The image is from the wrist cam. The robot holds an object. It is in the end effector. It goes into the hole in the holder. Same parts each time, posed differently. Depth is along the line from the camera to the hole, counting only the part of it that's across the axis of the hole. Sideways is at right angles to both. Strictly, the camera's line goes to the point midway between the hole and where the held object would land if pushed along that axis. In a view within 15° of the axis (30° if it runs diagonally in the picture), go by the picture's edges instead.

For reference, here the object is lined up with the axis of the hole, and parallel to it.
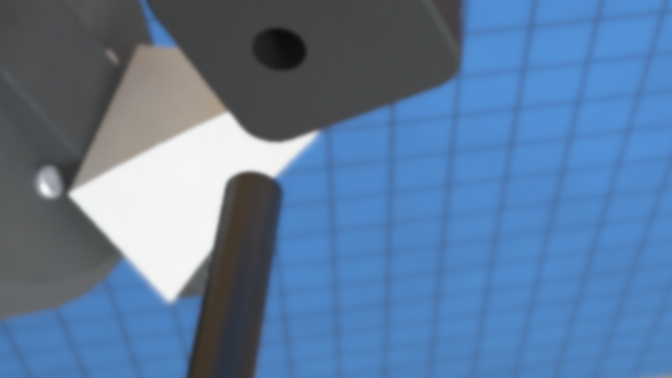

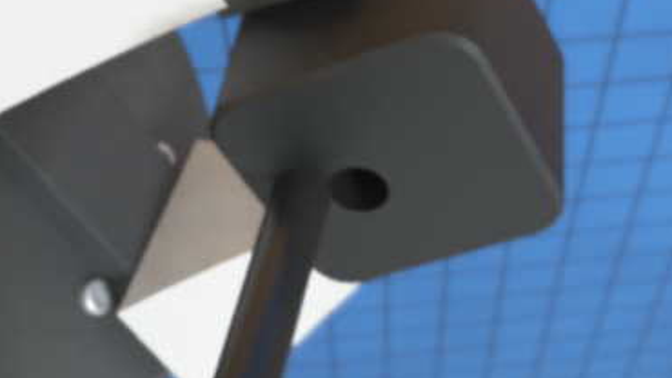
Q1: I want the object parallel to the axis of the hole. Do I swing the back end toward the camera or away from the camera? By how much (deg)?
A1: 1 deg toward

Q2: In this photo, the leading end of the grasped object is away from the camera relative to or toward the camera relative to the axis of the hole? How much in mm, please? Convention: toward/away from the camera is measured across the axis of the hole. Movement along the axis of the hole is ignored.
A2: 2 mm away
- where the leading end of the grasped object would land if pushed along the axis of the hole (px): [302, 190]

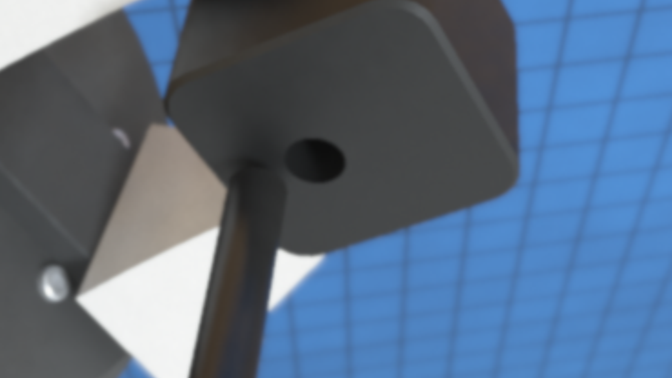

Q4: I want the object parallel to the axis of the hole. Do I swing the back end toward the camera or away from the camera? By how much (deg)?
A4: 0 deg

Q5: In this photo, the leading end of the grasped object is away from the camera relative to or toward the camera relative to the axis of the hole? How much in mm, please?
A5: 4 mm away
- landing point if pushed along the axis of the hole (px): [259, 176]

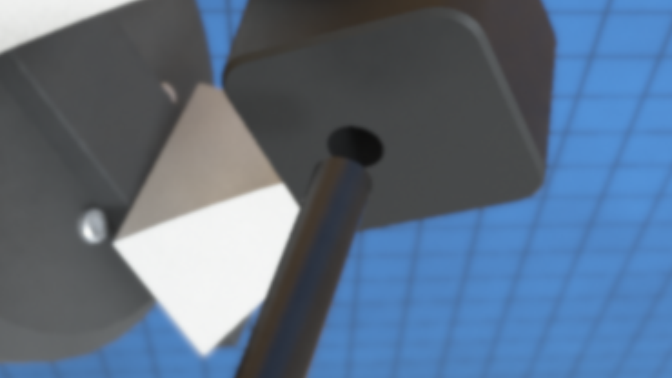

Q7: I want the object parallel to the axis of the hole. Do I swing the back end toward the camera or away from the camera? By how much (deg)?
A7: 3 deg toward

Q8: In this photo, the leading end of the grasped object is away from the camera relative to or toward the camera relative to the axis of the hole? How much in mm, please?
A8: 6 mm toward
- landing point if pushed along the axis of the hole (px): [358, 111]

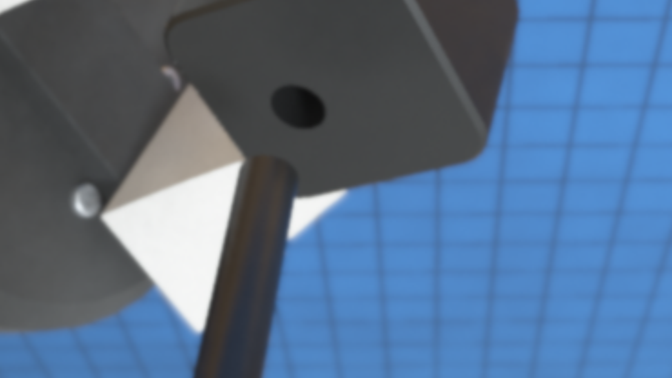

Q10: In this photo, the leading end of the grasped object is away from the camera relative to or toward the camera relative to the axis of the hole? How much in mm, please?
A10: 3 mm toward
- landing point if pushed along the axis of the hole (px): [304, 91]

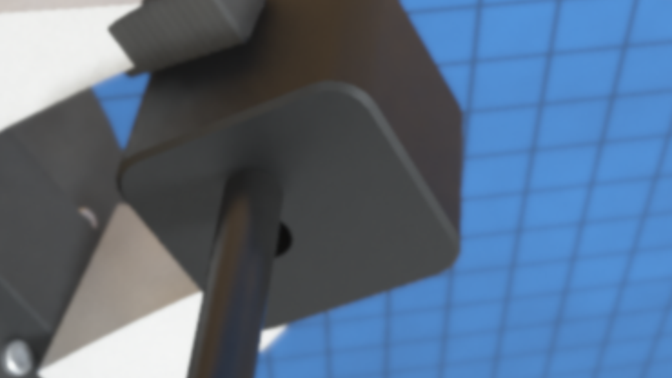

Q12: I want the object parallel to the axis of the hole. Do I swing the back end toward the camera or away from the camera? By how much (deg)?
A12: 3 deg toward

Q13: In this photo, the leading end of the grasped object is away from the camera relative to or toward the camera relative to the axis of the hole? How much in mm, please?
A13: 7 mm toward
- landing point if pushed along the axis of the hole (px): [254, 190]

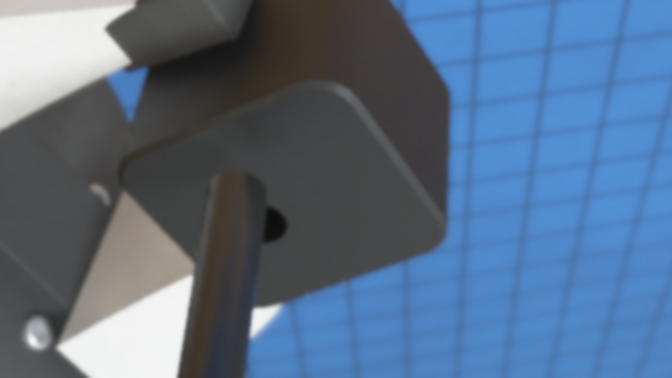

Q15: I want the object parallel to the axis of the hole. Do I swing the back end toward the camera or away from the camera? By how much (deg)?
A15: 1 deg away

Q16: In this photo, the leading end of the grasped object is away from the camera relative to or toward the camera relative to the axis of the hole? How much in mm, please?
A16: 11 mm toward
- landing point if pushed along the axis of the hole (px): [245, 152]

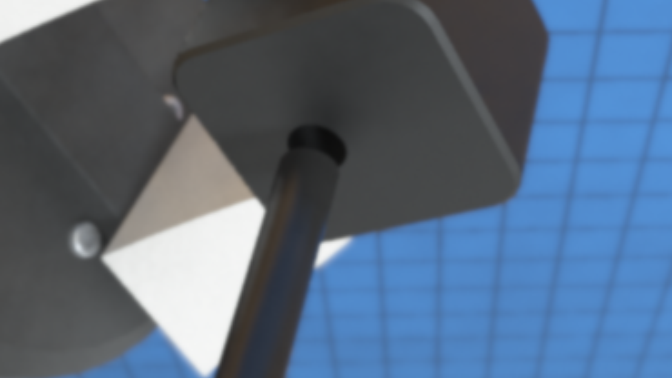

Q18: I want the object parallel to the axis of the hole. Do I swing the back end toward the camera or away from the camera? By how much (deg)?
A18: 4 deg toward

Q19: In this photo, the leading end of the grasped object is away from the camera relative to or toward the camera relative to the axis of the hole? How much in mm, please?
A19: 0 mm
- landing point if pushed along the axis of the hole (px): [317, 148]
